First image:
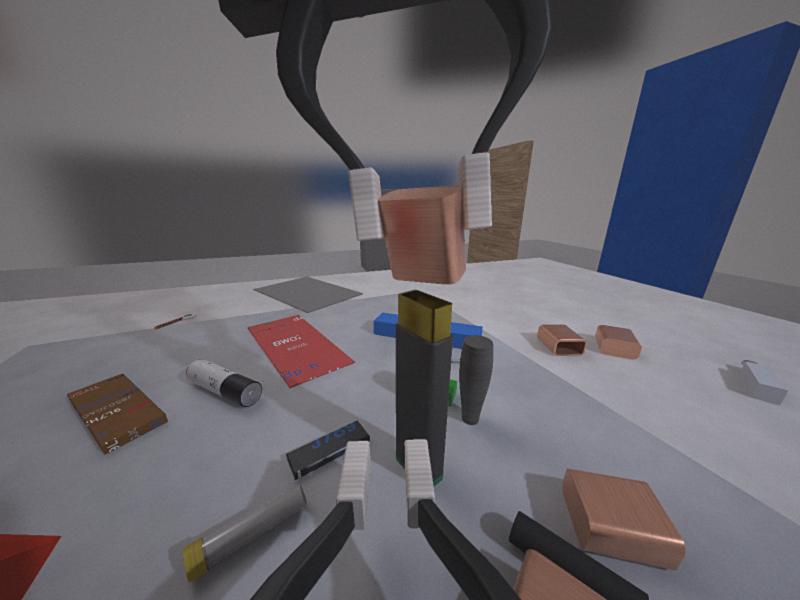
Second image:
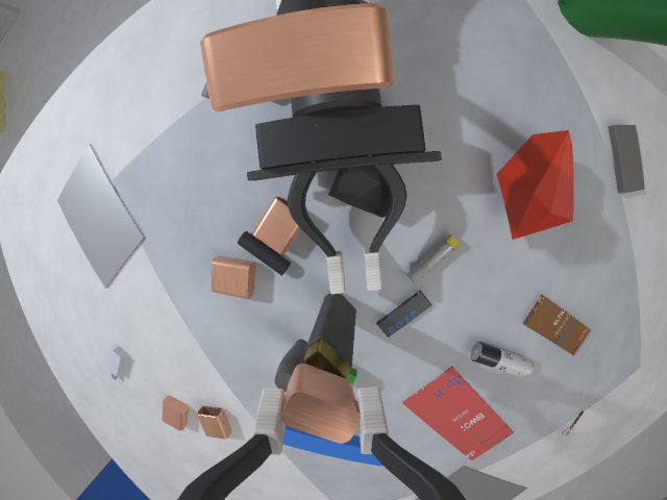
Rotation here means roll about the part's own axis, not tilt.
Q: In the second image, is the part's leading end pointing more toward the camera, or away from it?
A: Away
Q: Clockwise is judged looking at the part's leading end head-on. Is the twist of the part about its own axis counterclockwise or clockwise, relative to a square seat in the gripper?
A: Counterclockwise
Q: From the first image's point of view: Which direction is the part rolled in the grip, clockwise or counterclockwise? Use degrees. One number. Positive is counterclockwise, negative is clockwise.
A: -24
